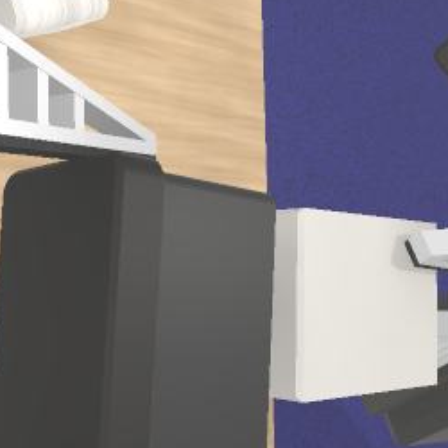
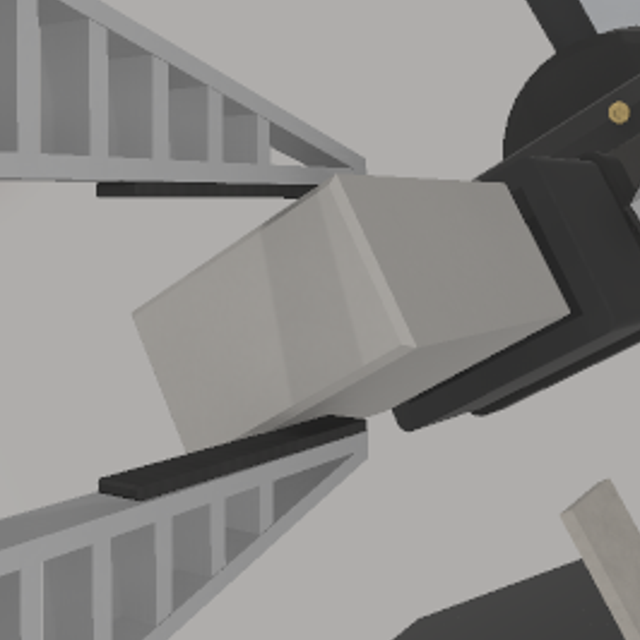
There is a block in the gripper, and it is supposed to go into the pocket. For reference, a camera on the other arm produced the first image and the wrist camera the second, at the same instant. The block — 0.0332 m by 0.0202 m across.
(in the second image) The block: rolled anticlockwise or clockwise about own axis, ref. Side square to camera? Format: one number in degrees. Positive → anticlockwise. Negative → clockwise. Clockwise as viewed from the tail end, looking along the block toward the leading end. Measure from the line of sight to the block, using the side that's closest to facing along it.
18.6

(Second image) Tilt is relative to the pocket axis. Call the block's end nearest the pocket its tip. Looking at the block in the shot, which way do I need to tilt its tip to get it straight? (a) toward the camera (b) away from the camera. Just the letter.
a

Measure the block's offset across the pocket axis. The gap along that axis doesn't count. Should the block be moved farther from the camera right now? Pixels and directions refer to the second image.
Yes

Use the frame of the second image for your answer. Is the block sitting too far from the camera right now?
No

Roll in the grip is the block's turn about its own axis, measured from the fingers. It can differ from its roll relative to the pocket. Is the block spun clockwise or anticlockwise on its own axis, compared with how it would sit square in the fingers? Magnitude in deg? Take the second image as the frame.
28.6° anticlockwise

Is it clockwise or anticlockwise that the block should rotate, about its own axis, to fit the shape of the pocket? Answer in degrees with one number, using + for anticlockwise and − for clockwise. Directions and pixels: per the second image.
-0.7
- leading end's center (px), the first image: (257, 302)
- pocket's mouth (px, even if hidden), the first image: (209, 325)
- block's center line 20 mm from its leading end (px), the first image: (327, 302)
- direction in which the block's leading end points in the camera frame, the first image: [-0.74, -0.06, -0.67]
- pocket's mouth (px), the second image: (463, 299)
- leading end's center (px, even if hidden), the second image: (446, 300)
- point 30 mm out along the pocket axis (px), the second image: (350, 316)
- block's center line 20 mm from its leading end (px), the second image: (373, 311)
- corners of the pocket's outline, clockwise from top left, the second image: (358, 285), (521, 186), (583, 314), (409, 404)
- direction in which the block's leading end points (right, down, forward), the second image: [0.50, 0.00, 0.87]
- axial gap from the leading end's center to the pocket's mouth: 12.5 mm
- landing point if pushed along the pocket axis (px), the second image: (488, 293)
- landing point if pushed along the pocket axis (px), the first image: (205, 299)
